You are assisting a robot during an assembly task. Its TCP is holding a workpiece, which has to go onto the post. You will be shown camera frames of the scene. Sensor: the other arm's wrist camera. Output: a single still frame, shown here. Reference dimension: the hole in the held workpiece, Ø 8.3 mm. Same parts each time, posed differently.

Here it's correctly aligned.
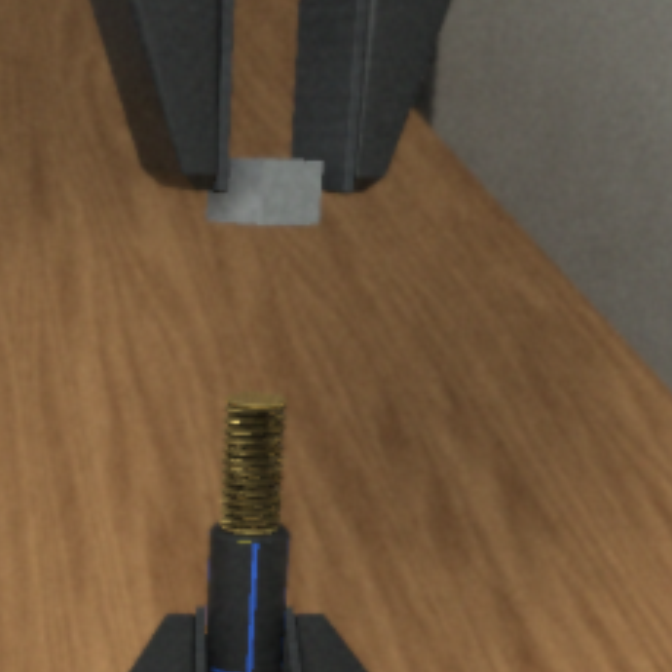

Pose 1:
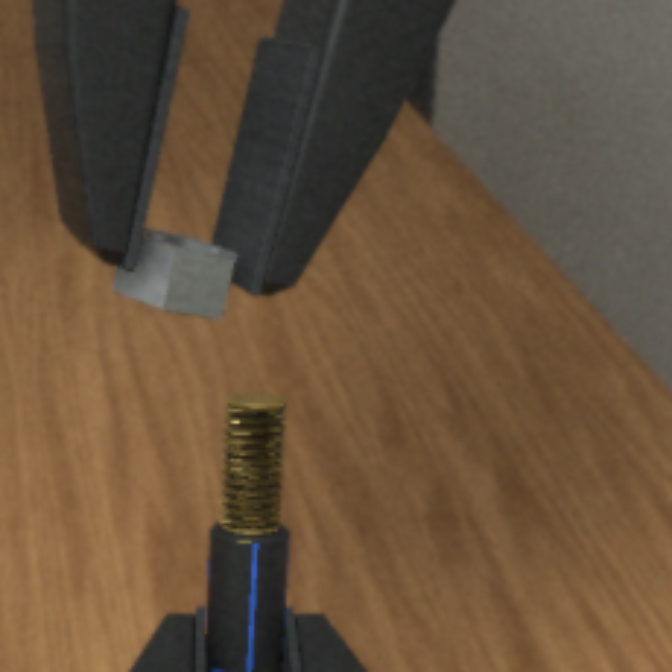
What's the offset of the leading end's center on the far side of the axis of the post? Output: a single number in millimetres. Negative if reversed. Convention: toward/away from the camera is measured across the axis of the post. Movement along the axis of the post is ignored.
-4.0

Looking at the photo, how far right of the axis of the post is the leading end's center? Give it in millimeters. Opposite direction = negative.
-10.7

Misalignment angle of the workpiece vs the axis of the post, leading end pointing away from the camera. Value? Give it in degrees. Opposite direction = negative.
+2

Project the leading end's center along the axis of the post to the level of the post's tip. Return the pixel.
(167, 401)

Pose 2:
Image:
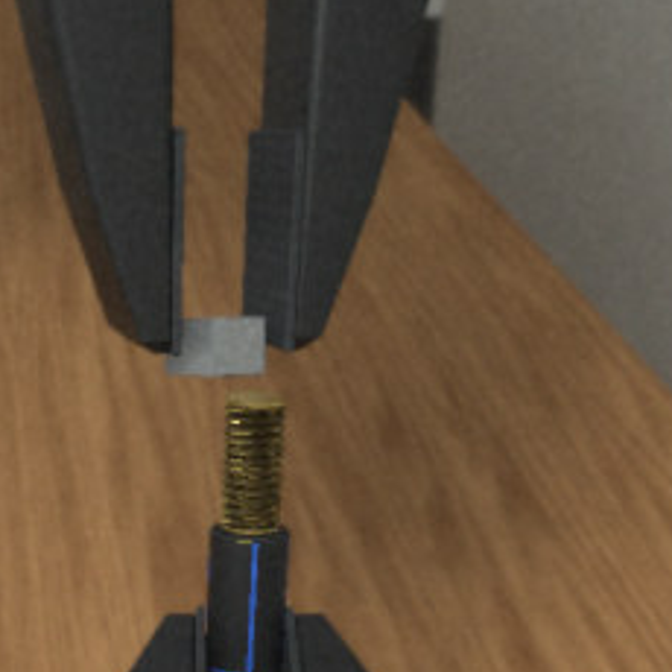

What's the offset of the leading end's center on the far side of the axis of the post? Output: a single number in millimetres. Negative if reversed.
+11.8

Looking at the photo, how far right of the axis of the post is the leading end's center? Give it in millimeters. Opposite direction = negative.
-5.1

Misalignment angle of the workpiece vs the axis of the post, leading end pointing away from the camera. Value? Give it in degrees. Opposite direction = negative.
-5

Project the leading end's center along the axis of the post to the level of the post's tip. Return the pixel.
(216, 379)

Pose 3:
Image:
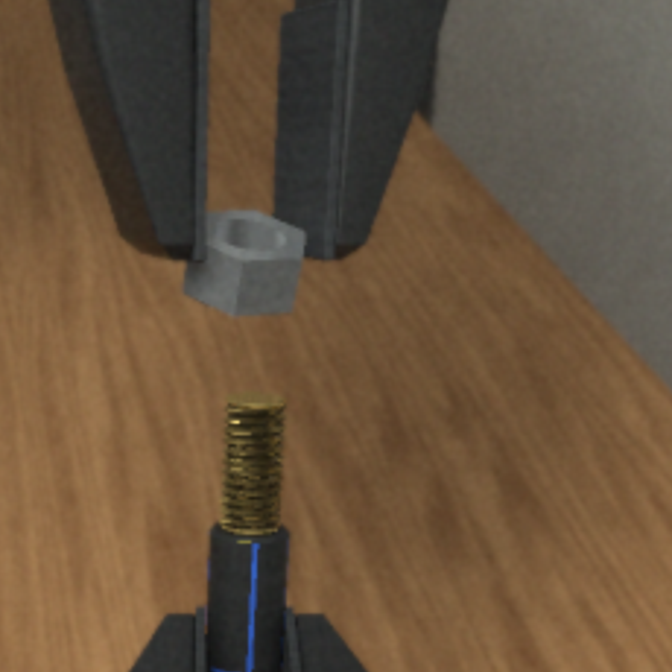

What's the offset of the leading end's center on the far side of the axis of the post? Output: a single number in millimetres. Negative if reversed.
-3.1

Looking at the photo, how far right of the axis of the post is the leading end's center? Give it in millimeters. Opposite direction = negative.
-2.5

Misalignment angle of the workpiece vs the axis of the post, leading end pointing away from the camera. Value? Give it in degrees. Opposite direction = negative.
+18

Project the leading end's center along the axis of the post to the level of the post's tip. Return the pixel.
(235, 401)

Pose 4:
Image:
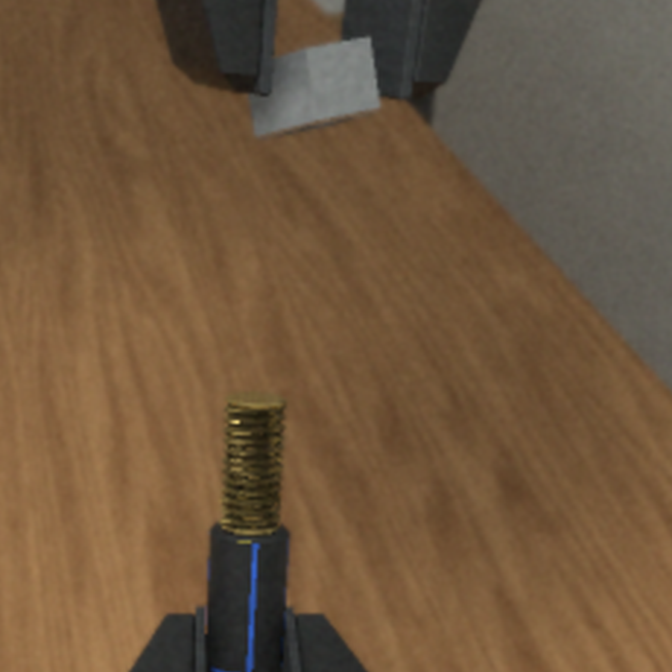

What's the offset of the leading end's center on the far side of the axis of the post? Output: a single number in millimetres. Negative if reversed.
-11.6

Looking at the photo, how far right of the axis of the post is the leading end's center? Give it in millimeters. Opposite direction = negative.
+5.4

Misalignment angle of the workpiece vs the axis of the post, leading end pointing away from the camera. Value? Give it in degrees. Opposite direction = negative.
-2

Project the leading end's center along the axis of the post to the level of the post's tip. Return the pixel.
(300, 418)

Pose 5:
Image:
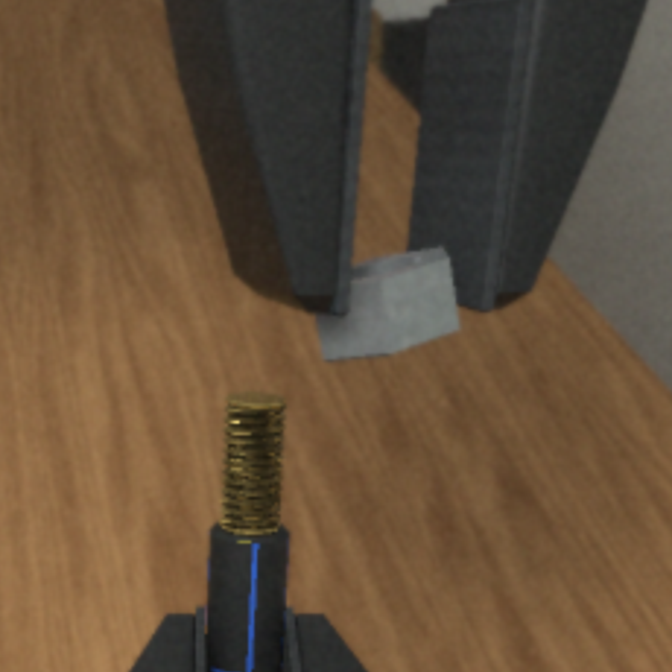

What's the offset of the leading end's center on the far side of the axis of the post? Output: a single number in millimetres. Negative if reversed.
-30.4

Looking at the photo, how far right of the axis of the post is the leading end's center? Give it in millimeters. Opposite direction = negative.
+14.0

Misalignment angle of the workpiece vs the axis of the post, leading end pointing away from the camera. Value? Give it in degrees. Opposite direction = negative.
+3

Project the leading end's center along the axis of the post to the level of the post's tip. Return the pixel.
(378, 461)
